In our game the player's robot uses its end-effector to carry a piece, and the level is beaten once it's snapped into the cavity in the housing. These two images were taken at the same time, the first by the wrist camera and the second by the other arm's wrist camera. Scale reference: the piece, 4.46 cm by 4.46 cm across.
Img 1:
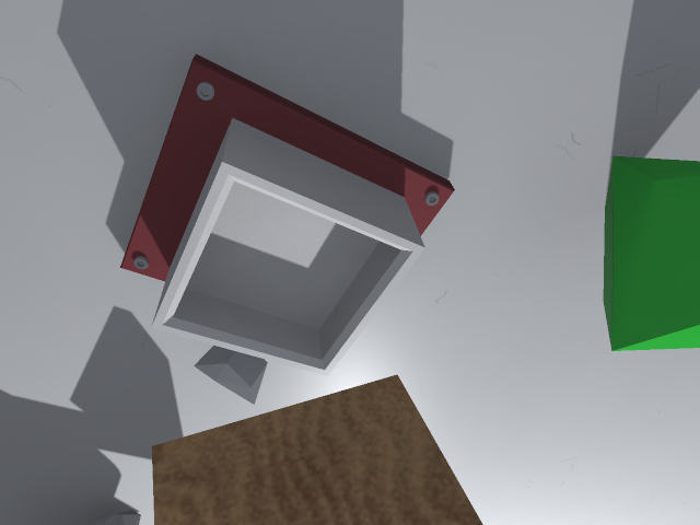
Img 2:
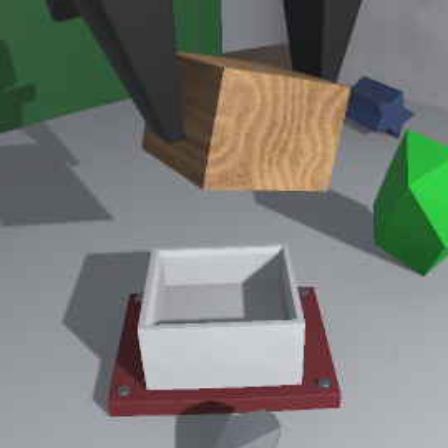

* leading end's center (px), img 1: x=291, y=474
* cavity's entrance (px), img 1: x=284, y=288
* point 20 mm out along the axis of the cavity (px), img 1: x=285, y=342
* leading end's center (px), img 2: x=231, y=168
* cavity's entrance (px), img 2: x=220, y=281
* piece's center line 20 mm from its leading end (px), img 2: x=242, y=108
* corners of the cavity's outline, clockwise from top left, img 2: x=162, y=253, x=278, y=248, x=290, y=316, x=151, y=321
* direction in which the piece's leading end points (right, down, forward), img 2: [-0.19, 0.90, 0.40]
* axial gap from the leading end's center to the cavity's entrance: 48 mm
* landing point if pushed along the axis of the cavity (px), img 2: x=235, y=293
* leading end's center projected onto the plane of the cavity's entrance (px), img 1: x=289, y=314
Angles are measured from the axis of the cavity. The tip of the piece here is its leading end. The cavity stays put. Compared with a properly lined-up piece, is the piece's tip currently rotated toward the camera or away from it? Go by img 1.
The tip is rotated 2° away from the camera.
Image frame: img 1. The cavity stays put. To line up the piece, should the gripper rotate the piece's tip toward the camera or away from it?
Rotate the tip 2° toward the camera.
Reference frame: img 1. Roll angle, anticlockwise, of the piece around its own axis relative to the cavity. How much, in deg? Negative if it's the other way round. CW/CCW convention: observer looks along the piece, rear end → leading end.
+29
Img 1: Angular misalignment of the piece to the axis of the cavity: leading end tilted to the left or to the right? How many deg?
14 deg left
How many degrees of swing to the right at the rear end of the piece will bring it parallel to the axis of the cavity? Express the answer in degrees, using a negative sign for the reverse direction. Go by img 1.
-14
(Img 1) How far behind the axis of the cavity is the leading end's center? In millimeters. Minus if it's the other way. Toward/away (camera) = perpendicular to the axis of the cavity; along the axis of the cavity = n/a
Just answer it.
+10
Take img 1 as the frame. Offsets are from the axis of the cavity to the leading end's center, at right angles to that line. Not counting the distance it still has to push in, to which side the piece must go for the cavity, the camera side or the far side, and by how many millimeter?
To the camera side, 10 mm.
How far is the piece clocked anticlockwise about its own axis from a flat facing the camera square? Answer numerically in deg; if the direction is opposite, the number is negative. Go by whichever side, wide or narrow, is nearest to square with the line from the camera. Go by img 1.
-5
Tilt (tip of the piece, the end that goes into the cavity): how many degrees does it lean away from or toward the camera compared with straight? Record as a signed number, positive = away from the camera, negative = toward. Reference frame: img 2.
-7°
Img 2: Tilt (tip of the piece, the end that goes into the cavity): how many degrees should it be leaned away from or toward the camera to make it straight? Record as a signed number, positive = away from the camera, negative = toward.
7°
